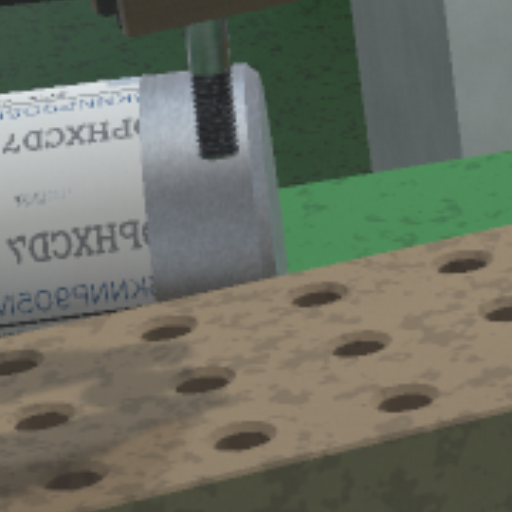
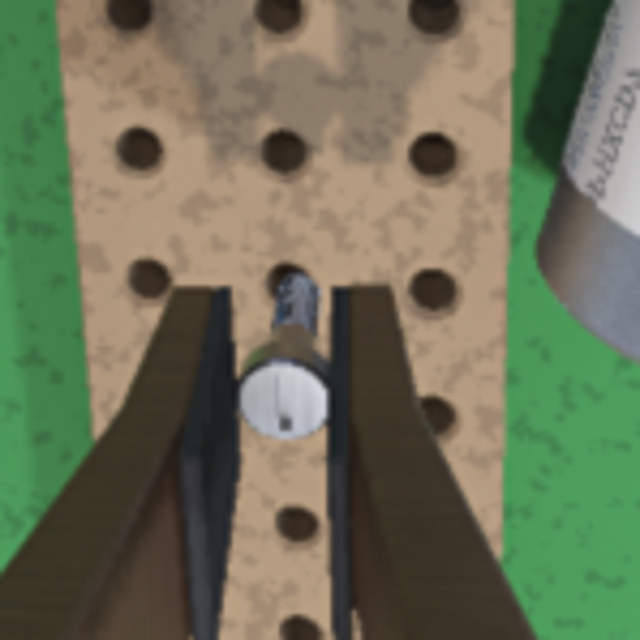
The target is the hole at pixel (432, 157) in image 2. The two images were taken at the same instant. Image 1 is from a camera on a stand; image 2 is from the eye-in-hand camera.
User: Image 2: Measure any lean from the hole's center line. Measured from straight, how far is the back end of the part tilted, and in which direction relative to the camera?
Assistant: 2°, away from the camera
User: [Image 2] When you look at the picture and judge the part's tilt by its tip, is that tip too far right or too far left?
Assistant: The tip is too far left.
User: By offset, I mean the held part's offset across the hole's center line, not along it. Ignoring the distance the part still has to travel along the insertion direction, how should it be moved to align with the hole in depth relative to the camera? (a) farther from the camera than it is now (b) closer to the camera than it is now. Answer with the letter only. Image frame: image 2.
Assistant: b
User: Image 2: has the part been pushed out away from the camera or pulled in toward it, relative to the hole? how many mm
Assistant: pushed out away from the camera, 10.4 mm
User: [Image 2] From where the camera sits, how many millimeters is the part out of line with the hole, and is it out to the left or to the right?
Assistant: 15.2 mm, to the left
